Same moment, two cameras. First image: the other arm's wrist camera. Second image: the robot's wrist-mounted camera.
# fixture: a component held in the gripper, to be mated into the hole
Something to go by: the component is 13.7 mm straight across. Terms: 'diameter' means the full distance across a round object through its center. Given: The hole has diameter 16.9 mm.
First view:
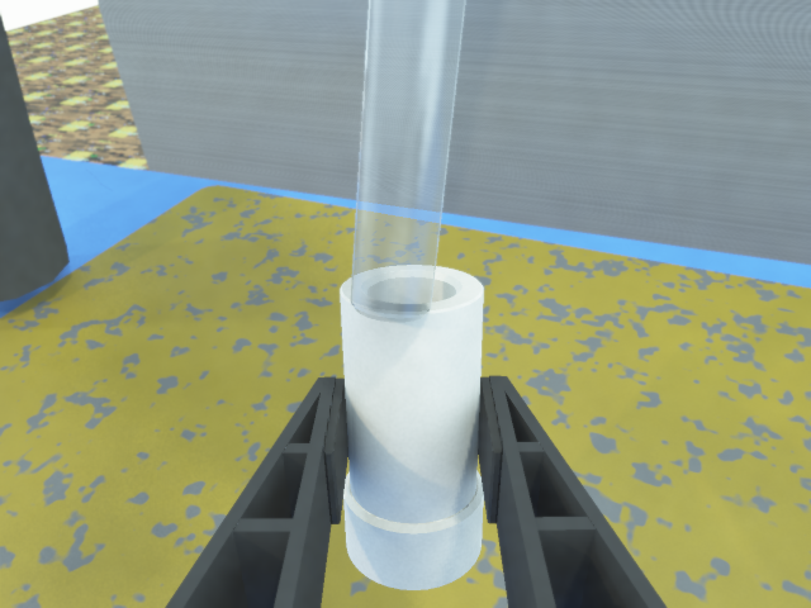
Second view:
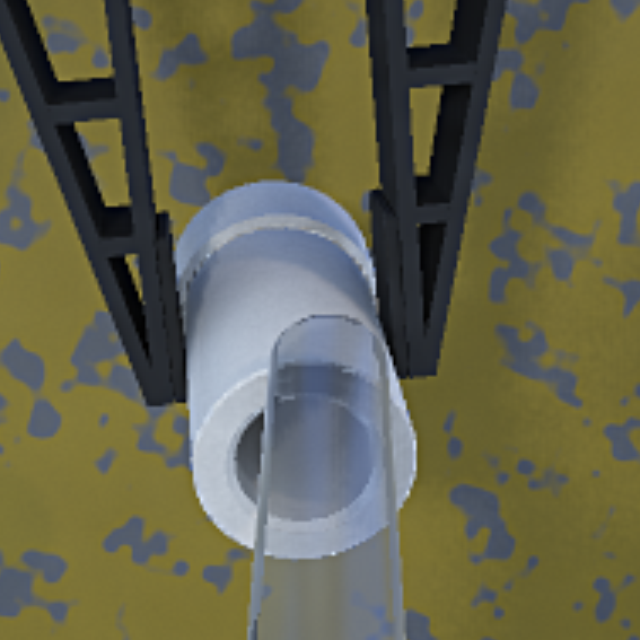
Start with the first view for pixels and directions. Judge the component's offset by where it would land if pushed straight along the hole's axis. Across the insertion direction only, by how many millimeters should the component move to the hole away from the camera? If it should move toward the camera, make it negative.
+13.1 mm
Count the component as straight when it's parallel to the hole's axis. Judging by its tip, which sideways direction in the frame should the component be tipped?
Right
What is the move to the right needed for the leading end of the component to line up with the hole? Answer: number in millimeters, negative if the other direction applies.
3.8
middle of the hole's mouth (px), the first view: (411, 285)
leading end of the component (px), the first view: (390, 307)
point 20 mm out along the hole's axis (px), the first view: (410, 179)
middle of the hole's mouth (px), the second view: (305, 464)
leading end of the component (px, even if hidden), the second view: (328, 365)
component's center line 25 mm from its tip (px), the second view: (327, 470)
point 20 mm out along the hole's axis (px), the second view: (321, 552)
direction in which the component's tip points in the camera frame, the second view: [0.01, -0.47, 0.88]
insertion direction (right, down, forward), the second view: [-0.09, -0.47, 0.88]
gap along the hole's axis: 0.7 mm
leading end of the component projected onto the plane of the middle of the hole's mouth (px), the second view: (327, 362)
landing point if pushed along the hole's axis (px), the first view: (390, 311)
